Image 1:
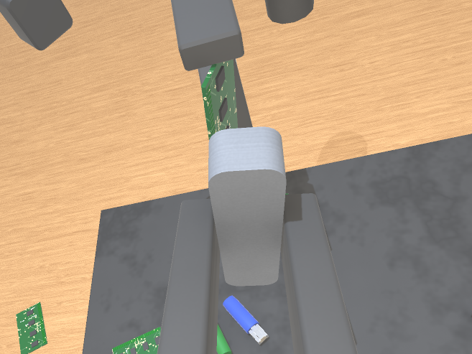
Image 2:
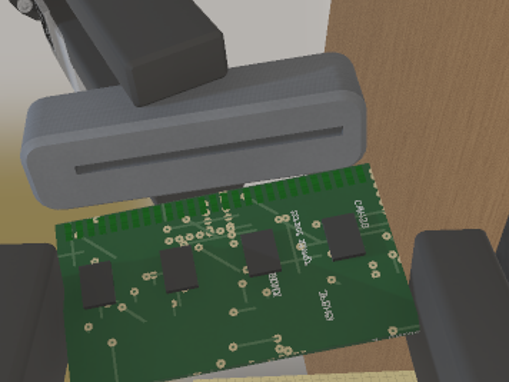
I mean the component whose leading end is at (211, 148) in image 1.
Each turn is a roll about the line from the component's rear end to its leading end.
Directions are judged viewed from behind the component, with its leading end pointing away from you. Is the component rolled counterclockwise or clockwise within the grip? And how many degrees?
counterclockwise, 3°

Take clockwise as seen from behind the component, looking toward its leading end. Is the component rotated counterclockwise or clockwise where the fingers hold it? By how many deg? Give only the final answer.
counterclockwise, 3°

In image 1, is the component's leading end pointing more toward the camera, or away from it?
toward

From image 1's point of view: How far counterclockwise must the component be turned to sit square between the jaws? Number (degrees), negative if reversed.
3

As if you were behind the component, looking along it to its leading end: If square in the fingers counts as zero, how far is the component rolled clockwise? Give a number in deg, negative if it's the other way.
-3
